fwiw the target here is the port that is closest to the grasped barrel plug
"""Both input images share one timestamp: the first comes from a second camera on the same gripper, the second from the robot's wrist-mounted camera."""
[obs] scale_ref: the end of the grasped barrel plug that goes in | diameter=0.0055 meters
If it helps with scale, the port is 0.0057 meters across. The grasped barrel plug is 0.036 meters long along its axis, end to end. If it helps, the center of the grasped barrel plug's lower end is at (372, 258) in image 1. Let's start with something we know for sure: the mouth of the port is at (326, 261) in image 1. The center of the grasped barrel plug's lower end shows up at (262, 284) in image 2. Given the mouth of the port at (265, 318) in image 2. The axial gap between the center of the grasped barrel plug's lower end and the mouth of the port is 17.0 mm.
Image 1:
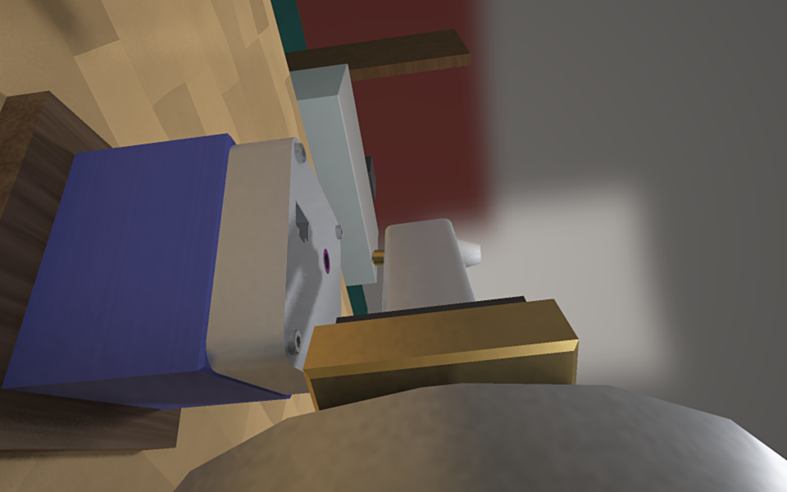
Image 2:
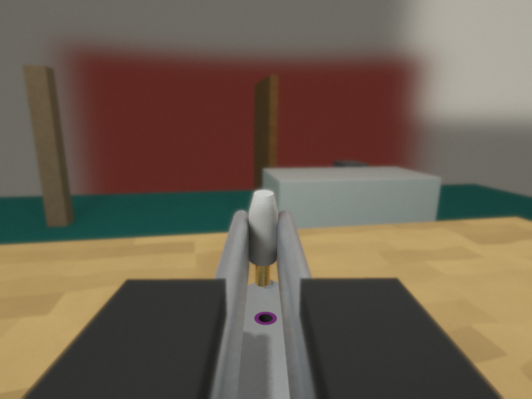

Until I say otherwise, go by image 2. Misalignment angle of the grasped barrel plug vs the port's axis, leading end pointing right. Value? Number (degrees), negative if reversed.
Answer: 0

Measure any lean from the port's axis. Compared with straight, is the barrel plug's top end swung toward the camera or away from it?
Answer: The top end is swung toward the camera.

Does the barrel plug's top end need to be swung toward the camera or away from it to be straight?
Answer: The top end needs to be swung away from the camera.

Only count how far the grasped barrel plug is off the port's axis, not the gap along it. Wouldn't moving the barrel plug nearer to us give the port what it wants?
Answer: No

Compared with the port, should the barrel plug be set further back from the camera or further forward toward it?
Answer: Further back

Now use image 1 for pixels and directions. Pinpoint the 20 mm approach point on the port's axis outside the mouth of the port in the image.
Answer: (382, 255)

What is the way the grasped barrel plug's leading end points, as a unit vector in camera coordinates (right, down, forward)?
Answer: [-0.98, 0.05, 0.18]

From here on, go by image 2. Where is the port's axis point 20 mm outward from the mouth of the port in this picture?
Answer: (266, 271)

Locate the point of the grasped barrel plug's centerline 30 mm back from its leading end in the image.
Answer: (263, 209)

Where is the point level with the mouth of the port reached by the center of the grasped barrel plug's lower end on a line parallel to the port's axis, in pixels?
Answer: (261, 324)

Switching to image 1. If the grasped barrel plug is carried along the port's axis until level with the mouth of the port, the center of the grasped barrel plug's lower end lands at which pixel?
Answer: (324, 263)
